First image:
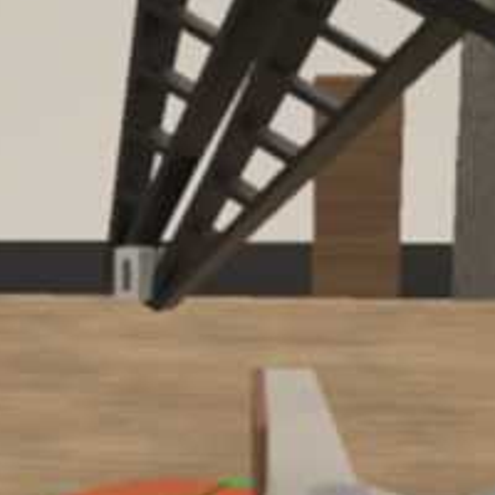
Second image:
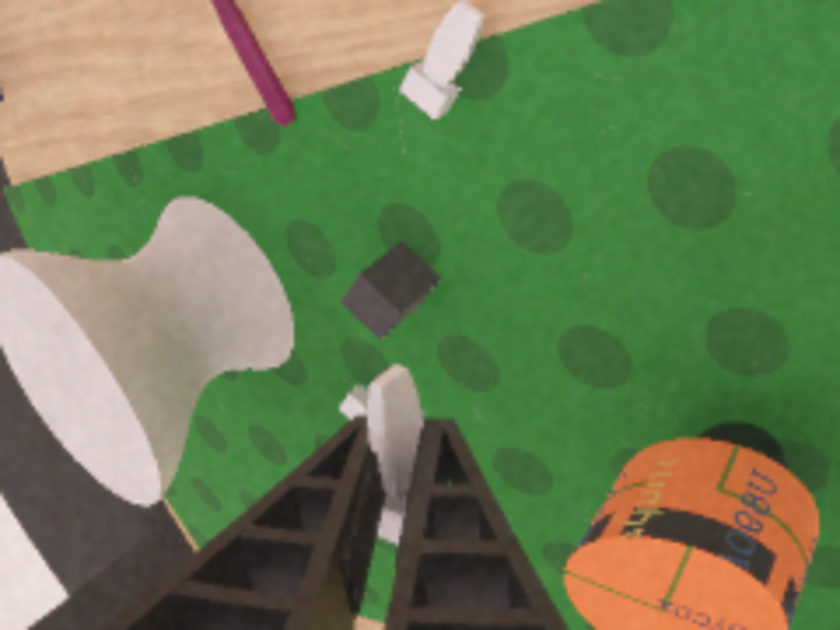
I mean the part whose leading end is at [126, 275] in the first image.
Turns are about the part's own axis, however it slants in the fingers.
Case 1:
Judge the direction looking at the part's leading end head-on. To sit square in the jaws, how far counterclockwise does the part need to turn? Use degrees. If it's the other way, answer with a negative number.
-28

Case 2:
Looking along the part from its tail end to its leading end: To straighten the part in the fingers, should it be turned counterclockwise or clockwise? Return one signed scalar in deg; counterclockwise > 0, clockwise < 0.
28

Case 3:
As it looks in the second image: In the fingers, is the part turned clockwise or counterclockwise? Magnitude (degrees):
Clockwise, 28°

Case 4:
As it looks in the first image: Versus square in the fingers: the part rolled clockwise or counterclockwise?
Counterclockwise
